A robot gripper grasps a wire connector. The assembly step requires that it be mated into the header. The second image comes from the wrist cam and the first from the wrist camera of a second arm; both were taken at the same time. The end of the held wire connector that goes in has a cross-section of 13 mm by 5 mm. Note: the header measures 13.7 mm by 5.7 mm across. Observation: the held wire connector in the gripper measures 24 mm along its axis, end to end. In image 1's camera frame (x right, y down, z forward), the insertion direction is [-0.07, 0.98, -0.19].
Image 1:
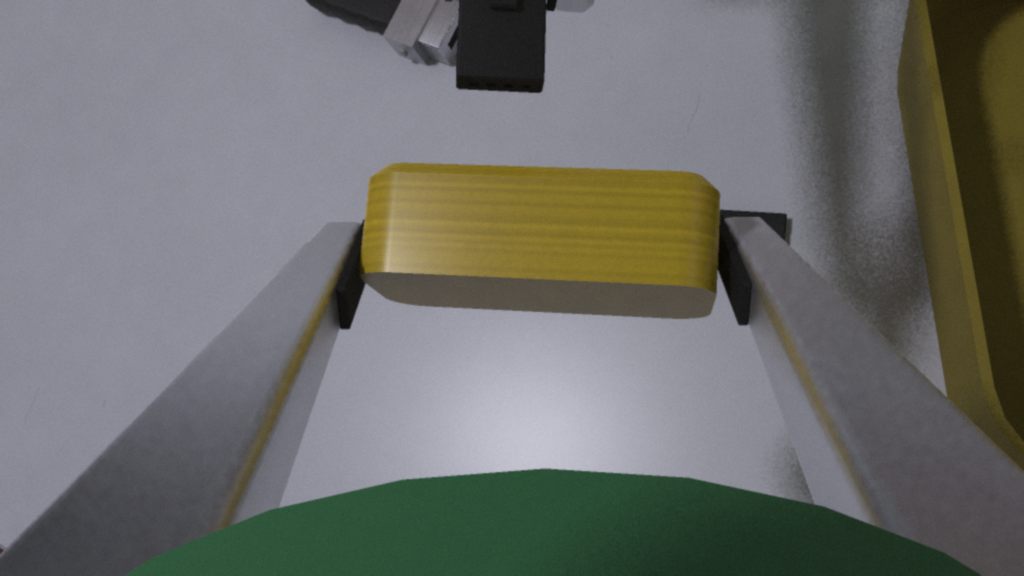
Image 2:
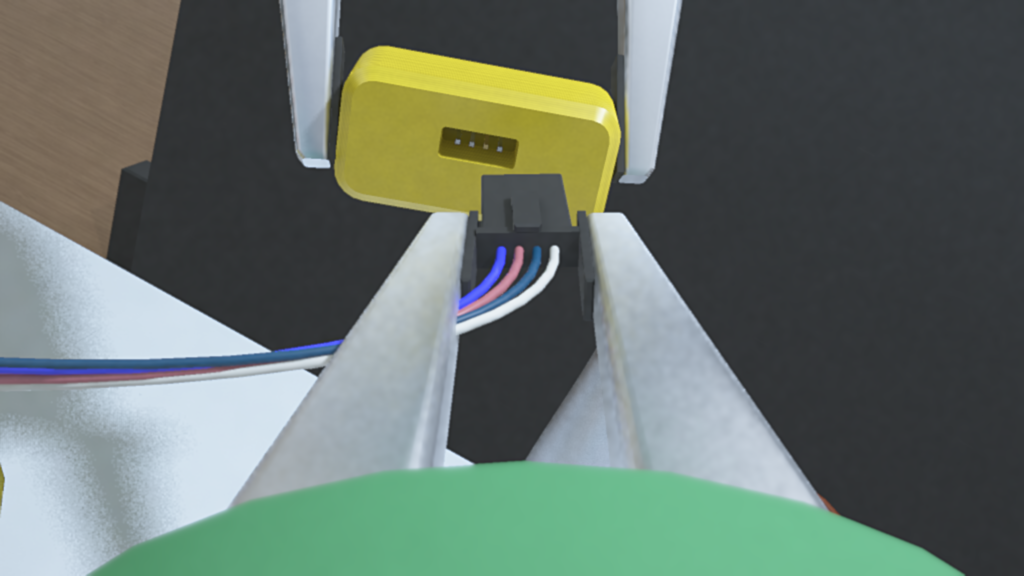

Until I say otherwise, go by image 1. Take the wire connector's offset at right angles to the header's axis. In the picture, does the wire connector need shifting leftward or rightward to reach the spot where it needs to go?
It needs shifting rightward.

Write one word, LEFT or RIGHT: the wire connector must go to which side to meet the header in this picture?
RIGHT

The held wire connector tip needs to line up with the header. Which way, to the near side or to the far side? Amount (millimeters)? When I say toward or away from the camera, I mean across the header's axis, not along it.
near side, 1 mm

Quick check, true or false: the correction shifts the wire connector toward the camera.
True

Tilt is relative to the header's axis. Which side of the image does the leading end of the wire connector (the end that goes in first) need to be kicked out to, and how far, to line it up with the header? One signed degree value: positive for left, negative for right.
3°

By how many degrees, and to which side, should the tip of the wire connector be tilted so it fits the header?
3° to the left

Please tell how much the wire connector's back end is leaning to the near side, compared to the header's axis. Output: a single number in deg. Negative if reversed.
0

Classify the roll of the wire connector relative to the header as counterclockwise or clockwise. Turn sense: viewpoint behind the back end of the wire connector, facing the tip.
counterclockwise
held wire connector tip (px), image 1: [499, 85]
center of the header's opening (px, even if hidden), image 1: [544, 185]
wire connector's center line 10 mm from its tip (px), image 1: [501, 22]
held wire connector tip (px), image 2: [521, 187]
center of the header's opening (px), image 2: [478, 148]
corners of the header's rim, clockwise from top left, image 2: [442, 125], [519, 139], [514, 170], [437, 156]
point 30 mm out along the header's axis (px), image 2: [469, 214]
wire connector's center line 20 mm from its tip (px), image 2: [526, 239]
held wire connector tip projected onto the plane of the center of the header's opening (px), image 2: [522, 156]
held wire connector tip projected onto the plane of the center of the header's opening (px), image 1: [491, 184]

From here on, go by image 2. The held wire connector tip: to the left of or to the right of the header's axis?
right

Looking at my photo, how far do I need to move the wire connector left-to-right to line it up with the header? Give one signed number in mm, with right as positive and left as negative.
-8 mm
